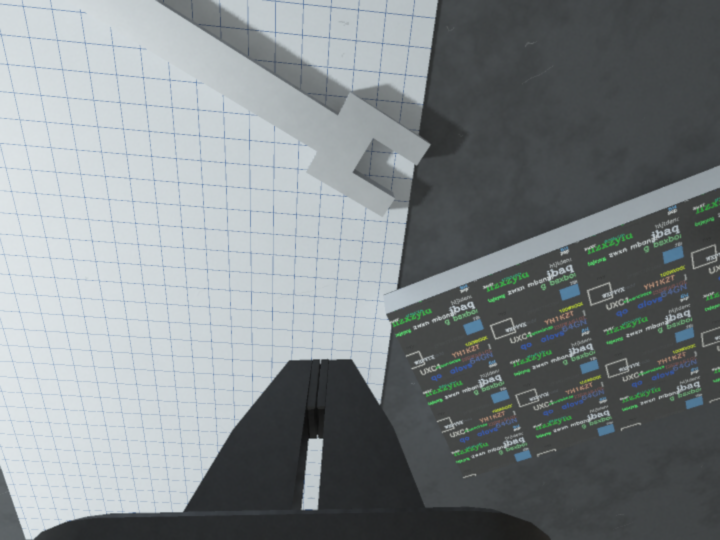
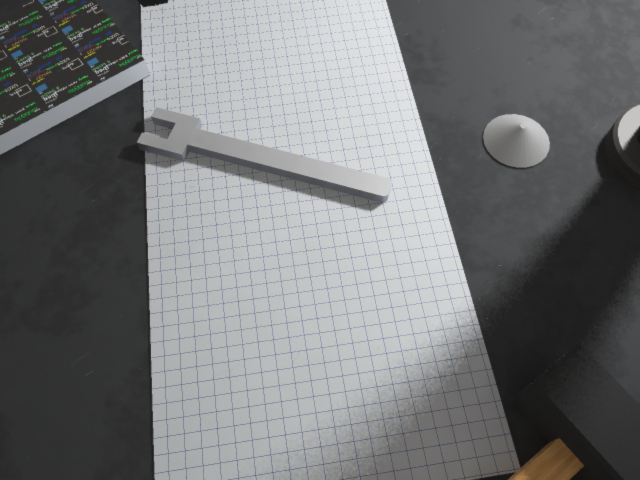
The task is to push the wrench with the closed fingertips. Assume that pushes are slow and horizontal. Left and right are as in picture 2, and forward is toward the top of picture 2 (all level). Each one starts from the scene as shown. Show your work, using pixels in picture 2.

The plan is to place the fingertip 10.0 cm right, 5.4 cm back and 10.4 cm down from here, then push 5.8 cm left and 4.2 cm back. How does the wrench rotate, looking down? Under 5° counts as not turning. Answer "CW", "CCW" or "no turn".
Center of mass: [254, 156]
Path: [289, 139] to [219, 180]
Looking along the push, its line passes 0.4 cm left of the center of mass.
The fingertip meets that side 37° from head-on, so it slides along it, and the force ends up left of the center of mass.
That turns it clockwise.
Answer: CW

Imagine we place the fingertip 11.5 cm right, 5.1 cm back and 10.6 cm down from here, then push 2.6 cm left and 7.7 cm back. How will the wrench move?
Center of mass: [254, 156]
Path: [306, 138] to [274, 213]
Looking along the push, its line passes 3.7 cm left of the center of mass.
Pushing on the left turns it clockwise.
Answer: It slides, and turns clockwise by about 35° (seen from above).

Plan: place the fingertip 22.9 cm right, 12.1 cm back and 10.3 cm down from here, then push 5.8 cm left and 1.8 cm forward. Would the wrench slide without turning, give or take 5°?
Center of mass: [254, 156]
Path: [443, 205] to [373, 186]
The line of the push goes through the center of mass.
That leaves almost no lever to turn it.
Answer: Yes.
